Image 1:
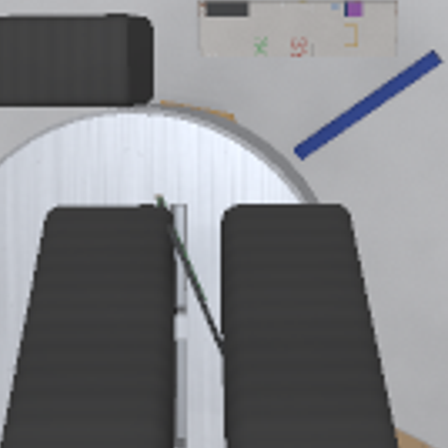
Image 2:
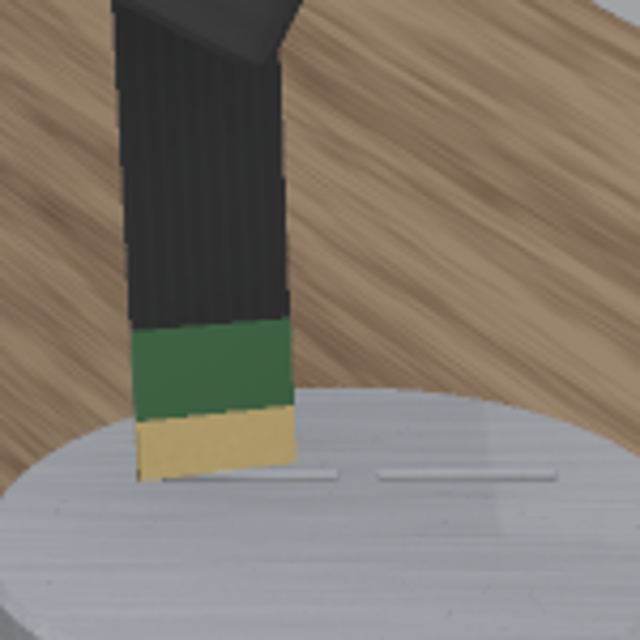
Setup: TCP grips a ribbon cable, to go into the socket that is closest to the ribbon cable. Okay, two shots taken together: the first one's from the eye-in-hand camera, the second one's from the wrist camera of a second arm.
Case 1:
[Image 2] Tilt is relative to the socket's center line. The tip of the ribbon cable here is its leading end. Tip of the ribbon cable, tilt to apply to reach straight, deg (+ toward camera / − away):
-11°

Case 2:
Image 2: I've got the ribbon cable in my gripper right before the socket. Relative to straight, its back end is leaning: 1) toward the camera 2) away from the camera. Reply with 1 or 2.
2

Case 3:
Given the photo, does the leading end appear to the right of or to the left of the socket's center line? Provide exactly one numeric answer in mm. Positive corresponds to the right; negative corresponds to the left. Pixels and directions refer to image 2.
-2

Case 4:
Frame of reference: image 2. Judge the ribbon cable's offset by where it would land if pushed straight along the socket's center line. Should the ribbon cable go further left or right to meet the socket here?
right

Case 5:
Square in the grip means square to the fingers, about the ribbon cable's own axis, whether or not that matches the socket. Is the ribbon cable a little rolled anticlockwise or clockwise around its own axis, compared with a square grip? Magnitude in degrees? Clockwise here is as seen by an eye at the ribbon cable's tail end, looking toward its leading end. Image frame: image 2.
Anticlockwise, 23°

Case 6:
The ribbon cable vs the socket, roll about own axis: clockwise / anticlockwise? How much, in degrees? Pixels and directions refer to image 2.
Anticlockwise, 23°
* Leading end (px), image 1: (177, 241)
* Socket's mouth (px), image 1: (177, 259)
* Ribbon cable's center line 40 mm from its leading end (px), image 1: (200, 297)
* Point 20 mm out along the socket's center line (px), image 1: (147, 293)
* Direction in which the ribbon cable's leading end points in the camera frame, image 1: [-0.08, 0.06, 1.00]
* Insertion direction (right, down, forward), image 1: [0.11, 0.03, 0.99]
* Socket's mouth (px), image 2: (248, 476)
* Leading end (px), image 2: (218, 470)
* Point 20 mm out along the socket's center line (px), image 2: (242, 186)
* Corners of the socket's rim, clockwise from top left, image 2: (163, 472), (335, 472), (335, 480), (161, 480)
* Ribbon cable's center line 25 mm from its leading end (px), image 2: (200, 95)
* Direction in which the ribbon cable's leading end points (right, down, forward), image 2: [0.03, 0.98, 0.17]
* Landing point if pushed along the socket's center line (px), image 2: (218, 476)
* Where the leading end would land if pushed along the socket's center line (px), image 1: (178, 240)

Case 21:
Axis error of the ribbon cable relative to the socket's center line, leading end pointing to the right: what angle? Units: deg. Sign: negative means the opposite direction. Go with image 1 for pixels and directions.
-10

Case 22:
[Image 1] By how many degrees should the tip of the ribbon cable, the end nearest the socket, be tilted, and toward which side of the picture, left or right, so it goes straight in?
10° to the right

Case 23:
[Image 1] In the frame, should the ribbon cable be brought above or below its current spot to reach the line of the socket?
Below

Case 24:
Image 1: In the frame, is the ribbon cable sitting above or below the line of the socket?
Above
